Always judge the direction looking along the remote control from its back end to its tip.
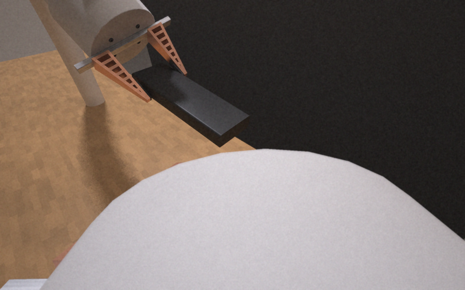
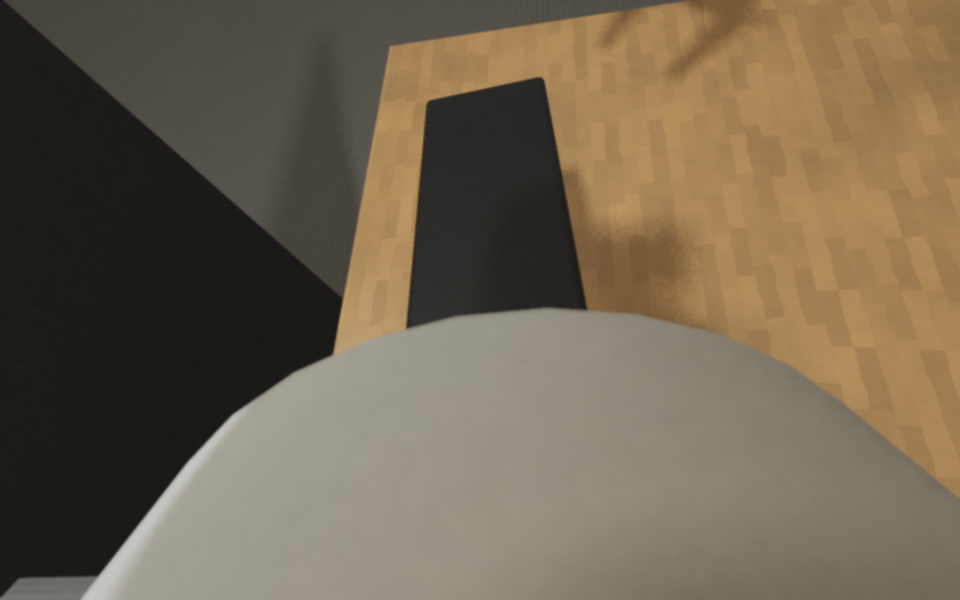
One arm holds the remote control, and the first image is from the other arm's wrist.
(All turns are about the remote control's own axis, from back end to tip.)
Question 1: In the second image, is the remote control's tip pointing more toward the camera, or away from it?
Away
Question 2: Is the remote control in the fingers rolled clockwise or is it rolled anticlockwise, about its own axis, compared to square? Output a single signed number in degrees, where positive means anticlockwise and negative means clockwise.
+12
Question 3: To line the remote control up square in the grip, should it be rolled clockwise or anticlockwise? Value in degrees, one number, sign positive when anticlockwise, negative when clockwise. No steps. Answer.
-12
